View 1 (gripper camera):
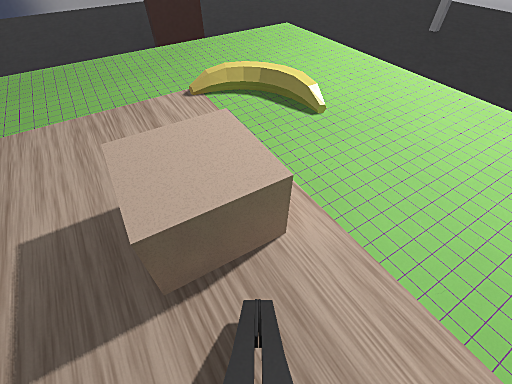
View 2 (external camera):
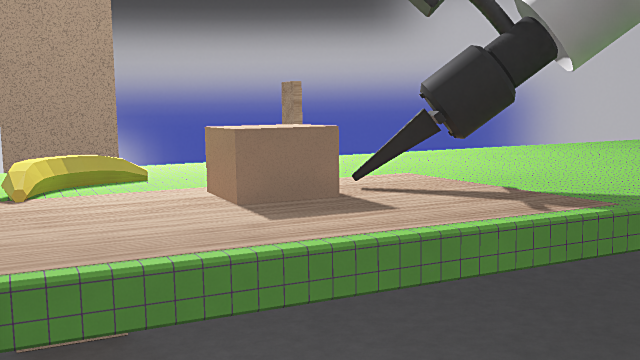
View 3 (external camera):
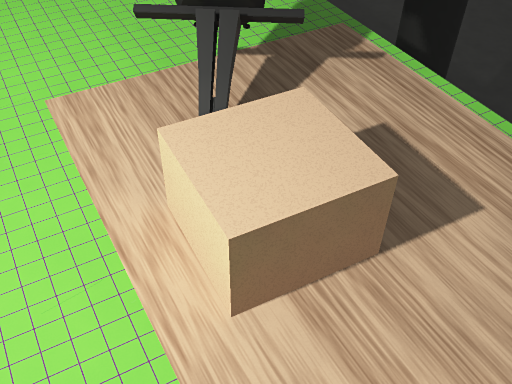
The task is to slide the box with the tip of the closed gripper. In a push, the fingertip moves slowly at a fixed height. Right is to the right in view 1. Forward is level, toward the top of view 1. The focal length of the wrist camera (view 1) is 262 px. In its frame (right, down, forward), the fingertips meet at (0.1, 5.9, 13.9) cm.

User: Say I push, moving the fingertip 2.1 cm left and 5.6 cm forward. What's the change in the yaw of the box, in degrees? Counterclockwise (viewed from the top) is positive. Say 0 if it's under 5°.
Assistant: 6

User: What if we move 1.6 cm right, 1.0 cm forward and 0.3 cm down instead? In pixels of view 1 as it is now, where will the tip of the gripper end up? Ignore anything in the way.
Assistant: (287, 287)

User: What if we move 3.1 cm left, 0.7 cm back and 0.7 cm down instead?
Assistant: (200, 322)

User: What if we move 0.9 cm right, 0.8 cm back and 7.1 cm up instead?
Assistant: (287, 244)

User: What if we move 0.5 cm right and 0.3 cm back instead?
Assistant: (266, 311)
